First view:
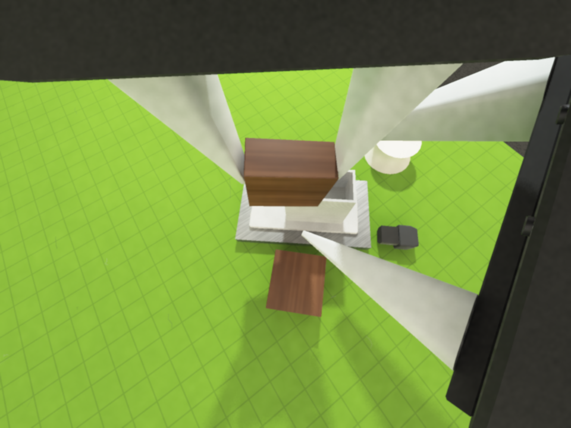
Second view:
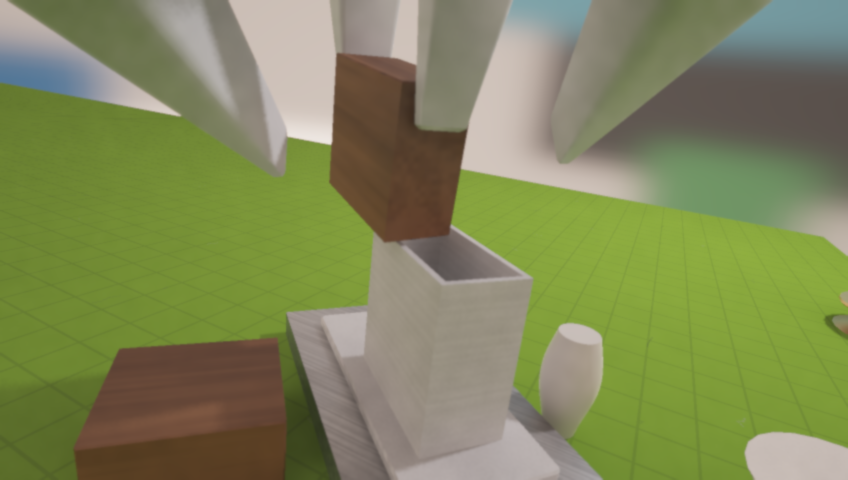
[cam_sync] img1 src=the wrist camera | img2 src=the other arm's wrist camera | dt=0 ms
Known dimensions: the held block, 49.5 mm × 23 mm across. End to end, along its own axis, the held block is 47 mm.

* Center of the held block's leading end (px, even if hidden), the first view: (283, 192)
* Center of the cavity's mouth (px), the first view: (320, 184)
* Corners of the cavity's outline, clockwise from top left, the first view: (288, 168), (352, 172), (353, 200), (286, 196)
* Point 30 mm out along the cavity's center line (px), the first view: (325, 162)
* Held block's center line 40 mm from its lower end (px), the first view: (290, 164)
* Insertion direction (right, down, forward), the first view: [0.02, 0.34, 0.94]
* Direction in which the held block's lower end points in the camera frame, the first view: [-0.13, 0.30, 0.95]
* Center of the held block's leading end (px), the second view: (384, 208)
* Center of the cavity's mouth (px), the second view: (444, 246)
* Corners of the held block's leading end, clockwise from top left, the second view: (330, 184), (384, 181), (447, 235), (384, 243)
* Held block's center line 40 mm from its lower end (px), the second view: (397, 89)
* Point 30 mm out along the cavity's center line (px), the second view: (457, 149)
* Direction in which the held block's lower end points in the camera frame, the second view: [-0.14, 0.89, 0.44]
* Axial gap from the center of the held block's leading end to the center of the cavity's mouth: 5.1 mm
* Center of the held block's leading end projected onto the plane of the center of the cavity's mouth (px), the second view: (383, 222)
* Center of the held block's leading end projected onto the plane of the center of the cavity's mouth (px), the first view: (284, 194)
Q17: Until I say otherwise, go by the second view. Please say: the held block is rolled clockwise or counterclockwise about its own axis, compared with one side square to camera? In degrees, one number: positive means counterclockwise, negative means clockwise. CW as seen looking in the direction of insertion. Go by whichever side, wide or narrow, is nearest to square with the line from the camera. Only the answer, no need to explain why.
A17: +27
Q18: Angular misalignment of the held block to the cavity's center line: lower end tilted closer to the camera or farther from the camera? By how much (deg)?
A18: Farther, 8 degrees
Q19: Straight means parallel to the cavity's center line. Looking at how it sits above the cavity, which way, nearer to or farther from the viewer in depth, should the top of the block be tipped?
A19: Away from the viewer
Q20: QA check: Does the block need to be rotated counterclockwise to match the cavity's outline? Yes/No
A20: No
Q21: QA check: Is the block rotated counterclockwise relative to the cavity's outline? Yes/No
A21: Yes
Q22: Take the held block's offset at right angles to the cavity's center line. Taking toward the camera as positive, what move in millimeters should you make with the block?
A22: 20.3 mm
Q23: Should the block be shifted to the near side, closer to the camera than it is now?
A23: Yes
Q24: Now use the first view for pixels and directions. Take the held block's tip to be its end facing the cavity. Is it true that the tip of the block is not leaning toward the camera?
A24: Yes
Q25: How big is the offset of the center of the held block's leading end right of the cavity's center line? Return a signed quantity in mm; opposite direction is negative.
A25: -27.0
